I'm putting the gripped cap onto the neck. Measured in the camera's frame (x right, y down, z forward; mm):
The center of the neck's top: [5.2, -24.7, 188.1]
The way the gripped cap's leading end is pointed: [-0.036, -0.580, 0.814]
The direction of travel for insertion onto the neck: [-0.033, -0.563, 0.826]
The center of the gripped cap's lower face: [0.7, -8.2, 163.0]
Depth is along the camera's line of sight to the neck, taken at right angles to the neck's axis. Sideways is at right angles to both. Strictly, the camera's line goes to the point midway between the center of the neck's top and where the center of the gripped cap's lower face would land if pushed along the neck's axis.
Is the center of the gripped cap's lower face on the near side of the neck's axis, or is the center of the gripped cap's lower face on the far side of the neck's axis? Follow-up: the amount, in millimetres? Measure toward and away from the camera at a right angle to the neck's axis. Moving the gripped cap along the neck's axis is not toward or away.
near side, 1 mm

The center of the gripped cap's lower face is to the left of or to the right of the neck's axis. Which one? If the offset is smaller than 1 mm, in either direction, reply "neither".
left

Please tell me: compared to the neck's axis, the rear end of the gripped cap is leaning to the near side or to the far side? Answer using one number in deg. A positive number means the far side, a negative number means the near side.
1.2

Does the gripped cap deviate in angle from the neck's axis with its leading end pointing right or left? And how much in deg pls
0.0 degrees
